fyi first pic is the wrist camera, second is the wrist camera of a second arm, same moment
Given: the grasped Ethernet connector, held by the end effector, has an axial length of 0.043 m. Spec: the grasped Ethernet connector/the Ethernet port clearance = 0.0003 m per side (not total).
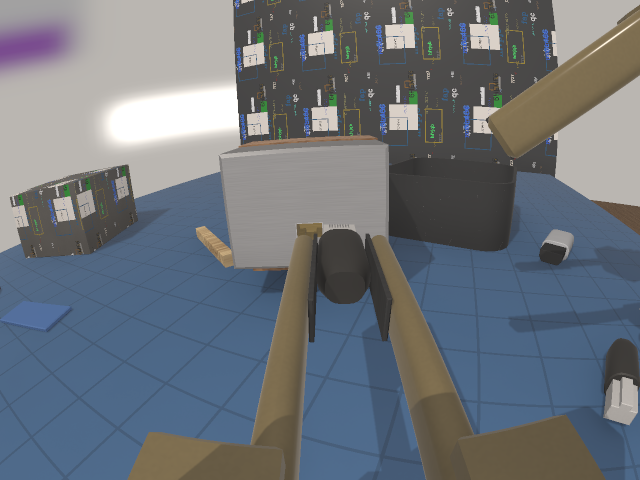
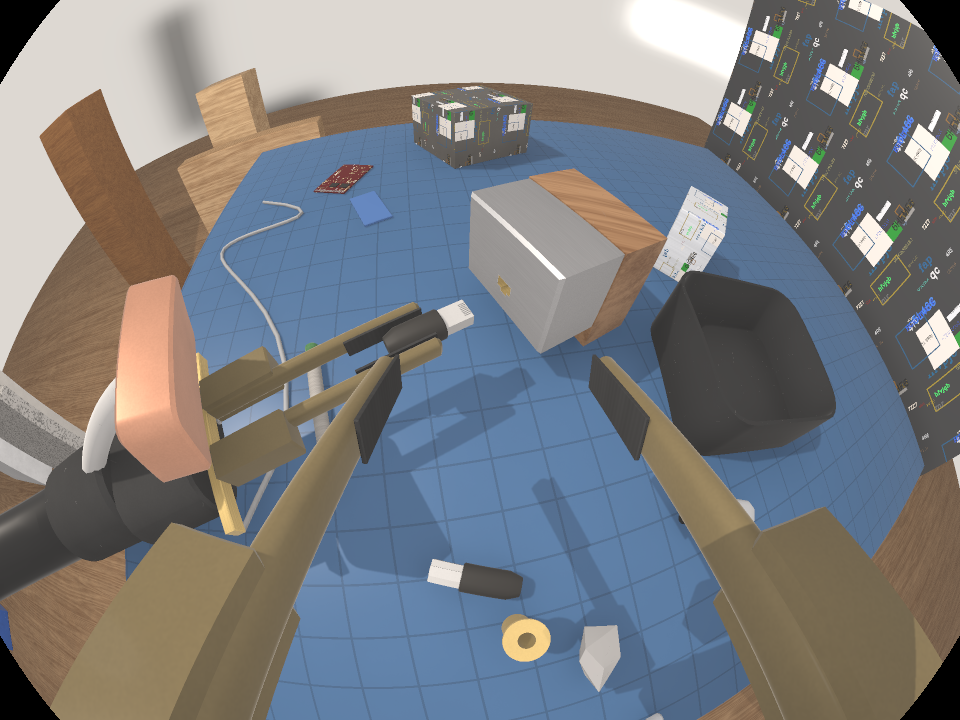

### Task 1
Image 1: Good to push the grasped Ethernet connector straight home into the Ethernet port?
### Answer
No. Turn the grasped Ethernet connector 3° anticlockwise, as seen from its tail end. Move the grasped Ethernet connector 12.3 mm to the left and 10.4 mm further from the camera. Then guide it straight in.
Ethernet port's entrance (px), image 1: (309, 230)
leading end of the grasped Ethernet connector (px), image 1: (338, 232)
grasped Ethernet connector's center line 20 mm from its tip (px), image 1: (341, 253)
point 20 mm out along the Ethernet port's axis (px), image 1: (307, 245)
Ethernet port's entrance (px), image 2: (504, 286)
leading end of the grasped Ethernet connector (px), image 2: (468, 311)
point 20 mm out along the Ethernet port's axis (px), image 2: (473, 298)
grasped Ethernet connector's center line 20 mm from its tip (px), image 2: (431, 327)
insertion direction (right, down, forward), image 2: [0.85, -0.42, 0.31]
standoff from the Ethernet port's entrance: 31.2 mm
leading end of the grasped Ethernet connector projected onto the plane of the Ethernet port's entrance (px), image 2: (519, 289)
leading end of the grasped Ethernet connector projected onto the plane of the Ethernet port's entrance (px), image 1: (336, 210)
